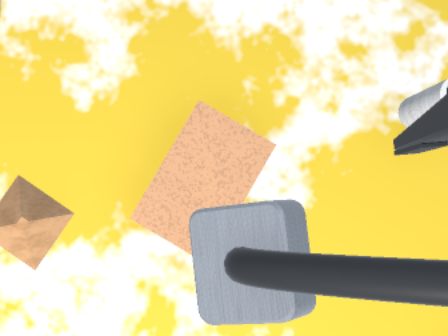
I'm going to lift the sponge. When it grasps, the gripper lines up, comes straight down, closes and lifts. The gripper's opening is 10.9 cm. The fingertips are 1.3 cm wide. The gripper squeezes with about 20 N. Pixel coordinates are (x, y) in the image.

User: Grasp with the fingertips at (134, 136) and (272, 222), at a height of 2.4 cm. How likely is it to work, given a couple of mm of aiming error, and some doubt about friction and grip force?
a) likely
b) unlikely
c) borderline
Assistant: c
